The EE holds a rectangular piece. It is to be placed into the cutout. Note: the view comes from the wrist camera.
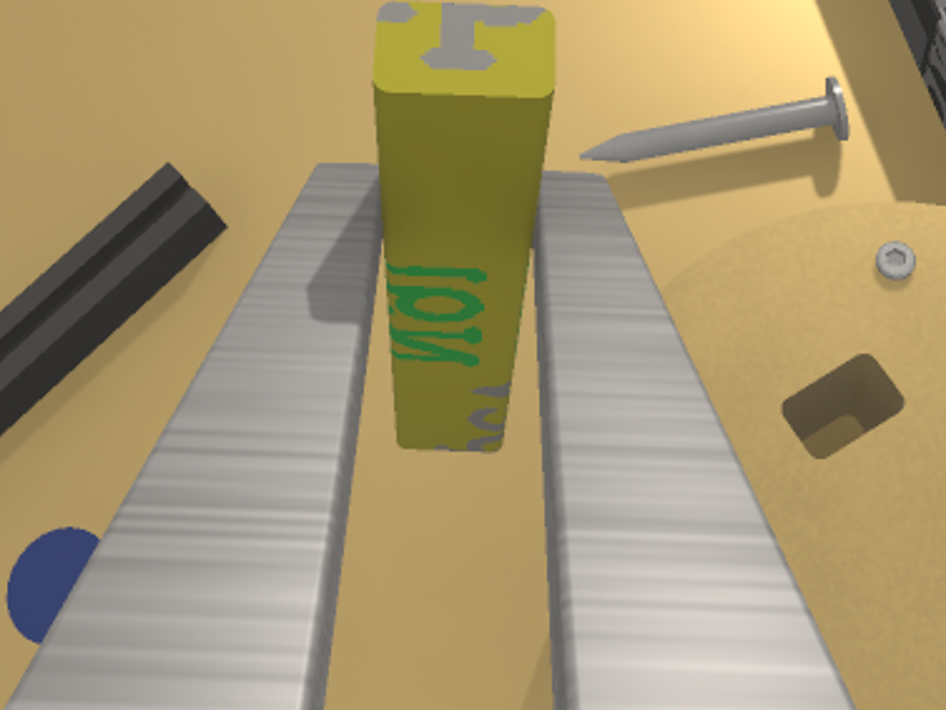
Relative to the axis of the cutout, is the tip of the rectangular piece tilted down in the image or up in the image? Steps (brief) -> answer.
Tip at [450, 419]
50 mm back along its center line: [458, 230]
If it were straight, that would be at [348, 262]
The difference has a component of 30.0 px up in the image
At about 11.41 px/mm, that's 30.0 / 11.41 = 2.6 mm
Its back end leans asin(2.6 / 50) = 3° that way, so its tip points down in the image
=> Down
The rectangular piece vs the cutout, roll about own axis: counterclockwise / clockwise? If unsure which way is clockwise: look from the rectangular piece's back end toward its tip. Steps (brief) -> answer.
Across its tip, its midline runs from [397, 417] to [503, 421]
Matched to the cutout, that would run from [403, 444] to [496, 394]
So it's rolled about 31° clockwise
=> Clockwise
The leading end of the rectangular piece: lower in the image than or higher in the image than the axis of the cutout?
Lower
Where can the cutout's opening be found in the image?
[842, 405]
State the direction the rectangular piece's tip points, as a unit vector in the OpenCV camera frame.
[-0.02, 0.53, 0.85]
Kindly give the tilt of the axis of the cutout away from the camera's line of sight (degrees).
16
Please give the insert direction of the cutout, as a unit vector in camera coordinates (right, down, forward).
[0.16, 0.48, 0.86]
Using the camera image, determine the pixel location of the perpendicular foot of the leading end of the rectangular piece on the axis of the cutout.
[845, 393]
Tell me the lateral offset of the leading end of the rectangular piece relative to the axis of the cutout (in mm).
43.5
